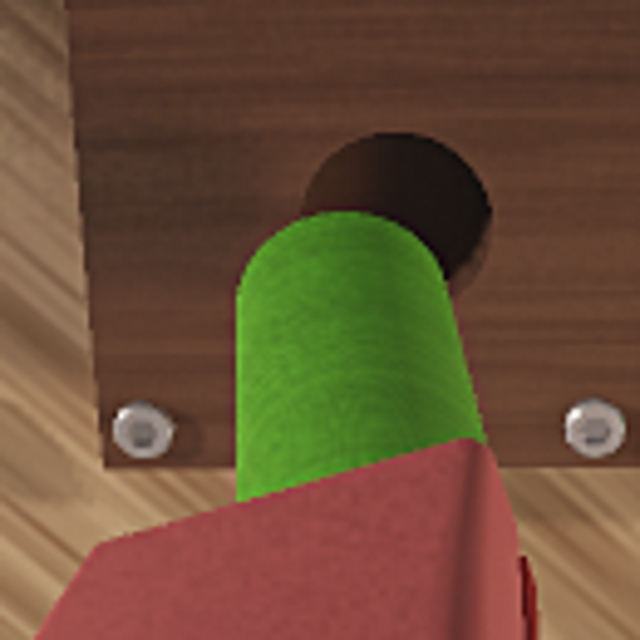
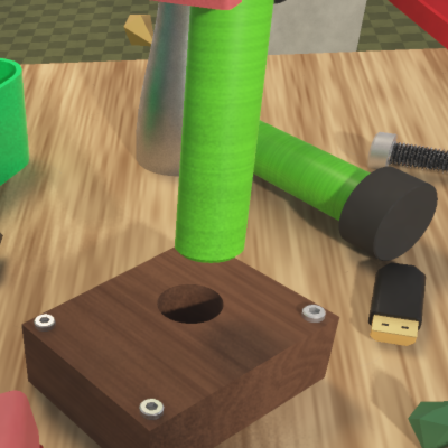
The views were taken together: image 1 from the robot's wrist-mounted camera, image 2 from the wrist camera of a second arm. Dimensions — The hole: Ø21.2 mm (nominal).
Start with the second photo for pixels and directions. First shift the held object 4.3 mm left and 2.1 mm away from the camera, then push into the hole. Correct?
Not yet. Swing the held object's tail end 10 degrees towards the camera, pivoting on its tip. Then make that move, and slide it straight in.
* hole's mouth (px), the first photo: (396,226)
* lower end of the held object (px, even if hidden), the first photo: (341,302)
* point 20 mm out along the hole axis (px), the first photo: (388,282)
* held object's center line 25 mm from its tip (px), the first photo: (357,431)
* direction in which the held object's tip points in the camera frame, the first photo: [-0.11, -0.53, 0.84]
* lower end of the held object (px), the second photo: (208,250)
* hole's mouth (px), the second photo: (190,303)
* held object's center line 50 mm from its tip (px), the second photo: (224,76)
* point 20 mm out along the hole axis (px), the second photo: (194,251)
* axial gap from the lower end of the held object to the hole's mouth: 21.8 mm
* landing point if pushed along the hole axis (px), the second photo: (203,308)
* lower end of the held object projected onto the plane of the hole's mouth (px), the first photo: (354,238)
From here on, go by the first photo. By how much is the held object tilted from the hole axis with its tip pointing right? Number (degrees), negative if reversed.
-8
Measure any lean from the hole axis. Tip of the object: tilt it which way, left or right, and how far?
8° to the right
